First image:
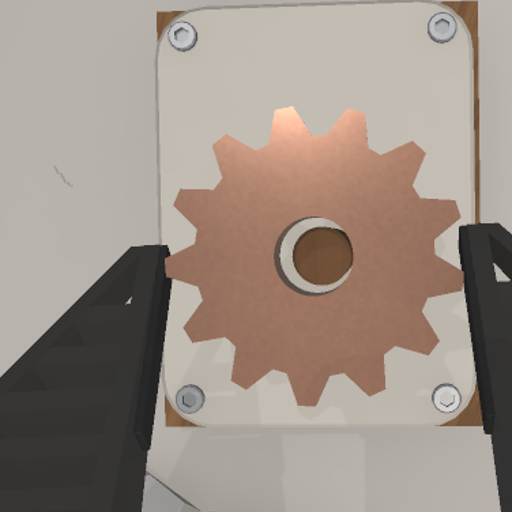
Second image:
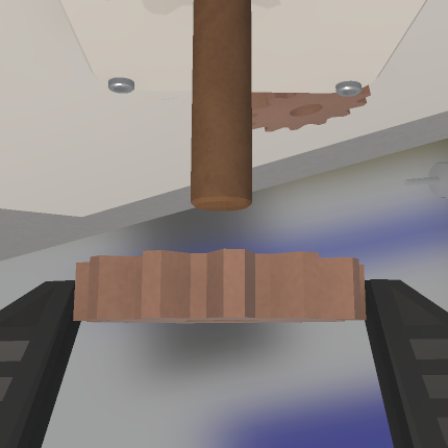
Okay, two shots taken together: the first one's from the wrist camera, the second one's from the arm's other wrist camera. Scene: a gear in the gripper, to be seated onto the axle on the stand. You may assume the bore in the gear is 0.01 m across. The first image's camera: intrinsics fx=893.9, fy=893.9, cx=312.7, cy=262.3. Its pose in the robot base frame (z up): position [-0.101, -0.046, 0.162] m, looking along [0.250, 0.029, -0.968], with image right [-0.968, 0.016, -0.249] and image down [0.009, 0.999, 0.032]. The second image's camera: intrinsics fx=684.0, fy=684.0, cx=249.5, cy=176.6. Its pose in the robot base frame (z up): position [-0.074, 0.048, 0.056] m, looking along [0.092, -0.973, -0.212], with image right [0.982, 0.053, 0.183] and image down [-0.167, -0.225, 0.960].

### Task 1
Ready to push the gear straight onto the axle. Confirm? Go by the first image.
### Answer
Yes. It's lined up and straight, so push it straight on.
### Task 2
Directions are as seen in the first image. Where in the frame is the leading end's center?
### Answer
(317, 255)
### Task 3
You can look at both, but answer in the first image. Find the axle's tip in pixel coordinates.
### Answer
(321, 256)
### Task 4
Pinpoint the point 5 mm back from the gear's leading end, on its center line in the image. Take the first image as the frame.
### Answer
(314, 256)
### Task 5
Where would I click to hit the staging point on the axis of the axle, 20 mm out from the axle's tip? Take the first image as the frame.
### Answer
(310, 260)
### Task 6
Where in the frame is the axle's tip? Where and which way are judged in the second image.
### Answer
(221, 206)
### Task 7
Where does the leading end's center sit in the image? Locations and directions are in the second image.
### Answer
(221, 266)
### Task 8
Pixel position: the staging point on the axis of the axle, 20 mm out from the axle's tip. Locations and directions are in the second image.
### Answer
(220, 358)
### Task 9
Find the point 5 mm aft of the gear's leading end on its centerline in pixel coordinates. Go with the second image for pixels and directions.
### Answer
(221, 304)
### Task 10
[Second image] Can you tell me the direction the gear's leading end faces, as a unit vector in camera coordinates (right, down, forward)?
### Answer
[0.00, -0.97, 0.22]
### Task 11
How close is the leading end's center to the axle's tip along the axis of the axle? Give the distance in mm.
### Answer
8.0 mm
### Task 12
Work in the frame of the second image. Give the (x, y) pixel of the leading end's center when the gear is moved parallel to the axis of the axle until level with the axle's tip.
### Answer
(221, 206)
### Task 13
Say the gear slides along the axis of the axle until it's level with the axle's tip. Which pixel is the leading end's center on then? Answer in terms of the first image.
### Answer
(321, 253)
